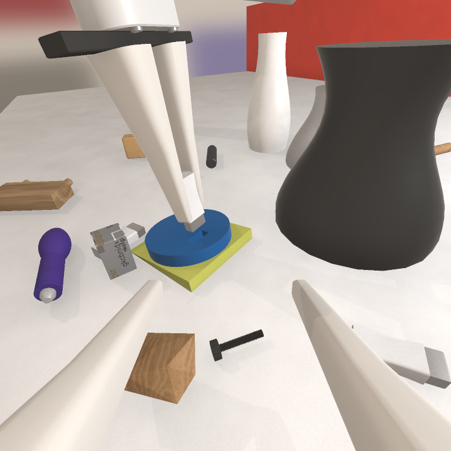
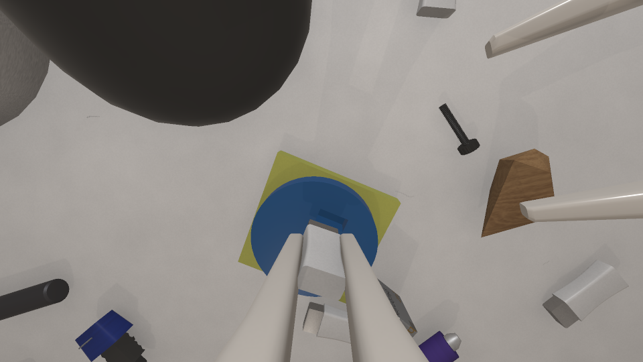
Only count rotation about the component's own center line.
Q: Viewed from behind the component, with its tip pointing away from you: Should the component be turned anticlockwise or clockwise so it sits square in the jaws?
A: Anticlockwise
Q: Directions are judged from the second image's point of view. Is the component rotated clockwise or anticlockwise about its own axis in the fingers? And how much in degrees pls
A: Clockwise, 20.9 deg
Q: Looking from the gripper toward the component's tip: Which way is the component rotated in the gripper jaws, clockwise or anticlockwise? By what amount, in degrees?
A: Clockwise, 20.9 deg
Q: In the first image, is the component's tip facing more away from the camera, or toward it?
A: Away
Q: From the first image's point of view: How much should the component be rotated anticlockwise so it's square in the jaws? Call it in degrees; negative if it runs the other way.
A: 20.9
